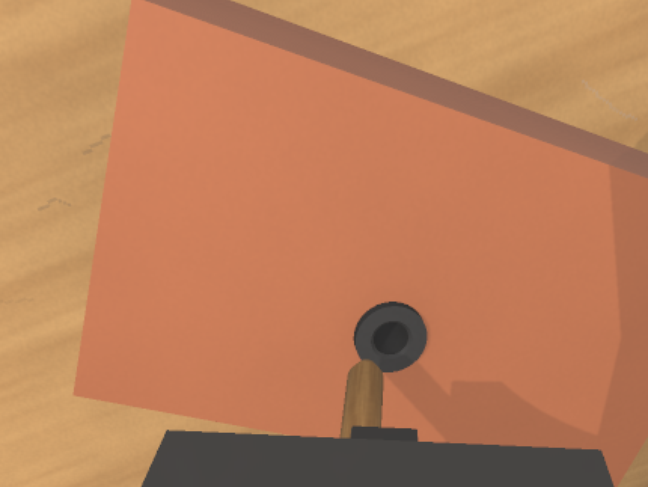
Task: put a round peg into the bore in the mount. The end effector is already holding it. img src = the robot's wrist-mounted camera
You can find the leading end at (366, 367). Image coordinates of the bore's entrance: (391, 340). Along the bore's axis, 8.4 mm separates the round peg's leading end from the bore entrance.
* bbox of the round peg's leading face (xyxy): [357, 359, 375, 375]
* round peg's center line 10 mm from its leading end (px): (363, 405)
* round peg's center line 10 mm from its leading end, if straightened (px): (379, 403)
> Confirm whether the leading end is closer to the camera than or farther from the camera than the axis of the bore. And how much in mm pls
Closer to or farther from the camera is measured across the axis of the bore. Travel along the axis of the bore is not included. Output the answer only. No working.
2 mm closer
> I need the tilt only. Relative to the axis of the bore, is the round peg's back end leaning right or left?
left
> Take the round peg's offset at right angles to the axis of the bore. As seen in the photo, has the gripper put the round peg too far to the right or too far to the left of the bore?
It has put it too far to the left.
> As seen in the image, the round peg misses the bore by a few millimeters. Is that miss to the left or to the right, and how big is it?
To the left, 5 mm
